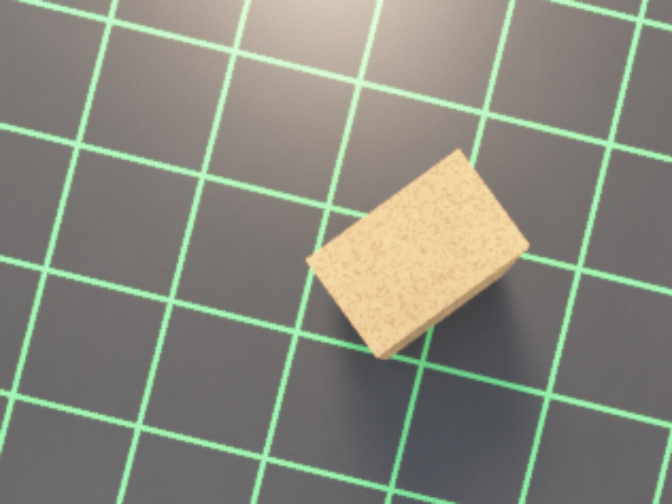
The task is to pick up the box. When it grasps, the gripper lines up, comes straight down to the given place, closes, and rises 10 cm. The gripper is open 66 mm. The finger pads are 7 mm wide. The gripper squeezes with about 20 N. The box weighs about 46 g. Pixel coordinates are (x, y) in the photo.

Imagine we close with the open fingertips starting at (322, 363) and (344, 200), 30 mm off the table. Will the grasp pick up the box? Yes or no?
No
